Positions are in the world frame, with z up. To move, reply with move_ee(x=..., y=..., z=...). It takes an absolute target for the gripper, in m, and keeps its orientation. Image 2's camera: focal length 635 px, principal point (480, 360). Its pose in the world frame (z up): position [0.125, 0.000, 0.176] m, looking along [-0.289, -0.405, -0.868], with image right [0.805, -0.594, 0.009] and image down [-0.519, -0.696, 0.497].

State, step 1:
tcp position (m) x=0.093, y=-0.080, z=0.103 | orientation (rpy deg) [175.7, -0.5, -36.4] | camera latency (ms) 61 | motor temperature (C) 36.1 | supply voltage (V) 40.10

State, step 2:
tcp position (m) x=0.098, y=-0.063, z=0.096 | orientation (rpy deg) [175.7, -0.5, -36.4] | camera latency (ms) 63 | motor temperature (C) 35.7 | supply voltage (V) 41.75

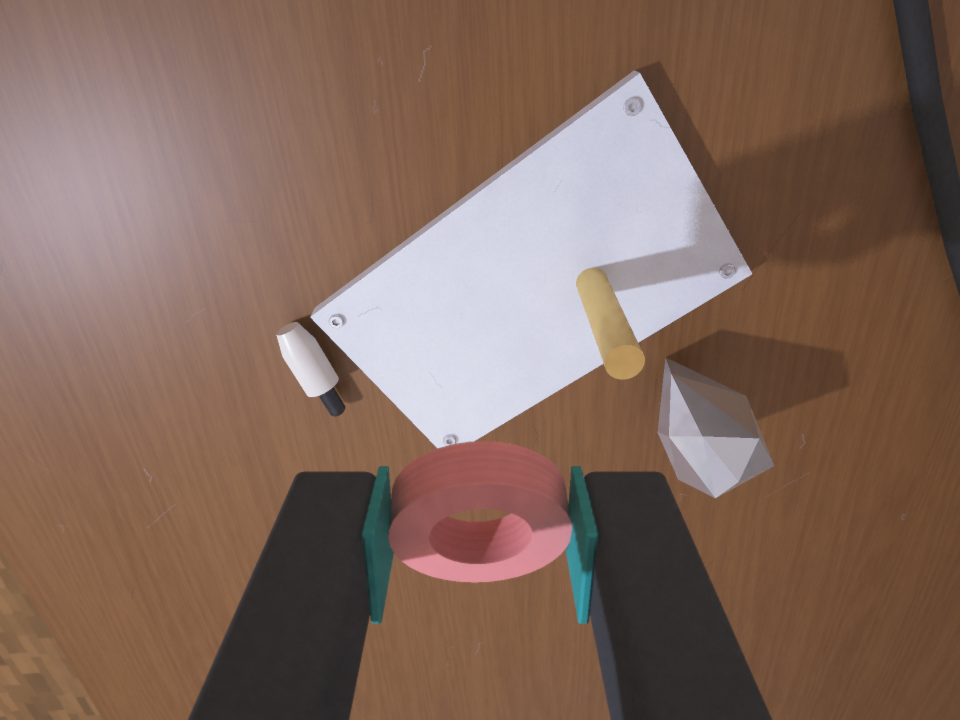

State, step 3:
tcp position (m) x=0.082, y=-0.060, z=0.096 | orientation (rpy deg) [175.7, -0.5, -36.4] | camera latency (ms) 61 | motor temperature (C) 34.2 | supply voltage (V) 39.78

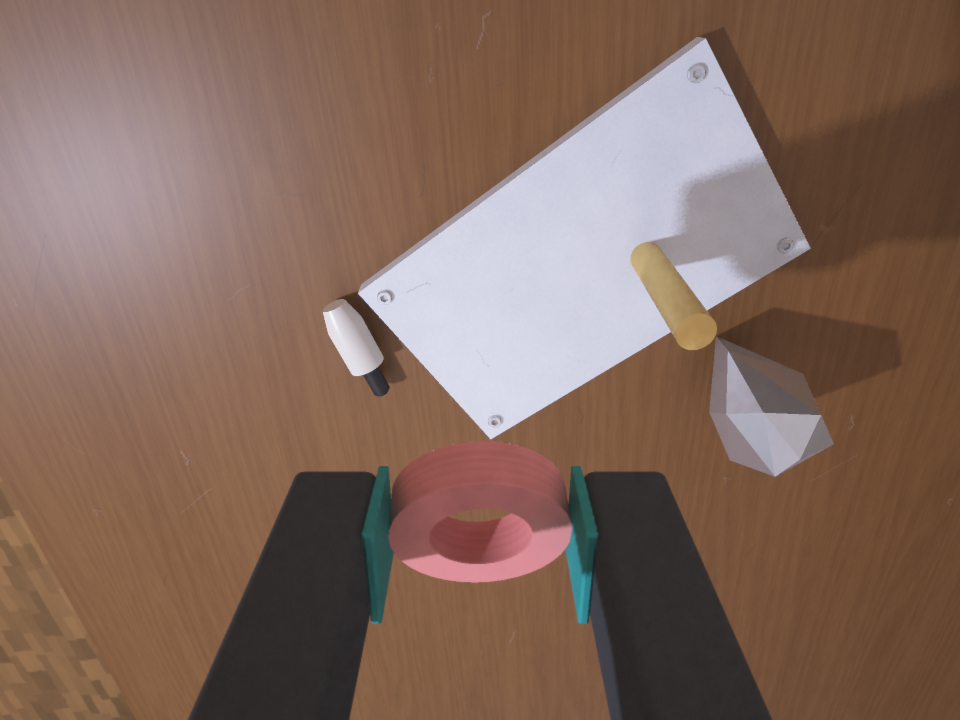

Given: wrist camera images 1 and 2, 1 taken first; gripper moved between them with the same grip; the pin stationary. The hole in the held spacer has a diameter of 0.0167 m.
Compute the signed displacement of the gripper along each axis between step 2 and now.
x=-0.016, y=0.003, z=0.000

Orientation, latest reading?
[175.7, -0.5, -36.4]

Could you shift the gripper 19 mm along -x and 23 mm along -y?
move_ee(x=0.063, y=-0.083, z=0.096)
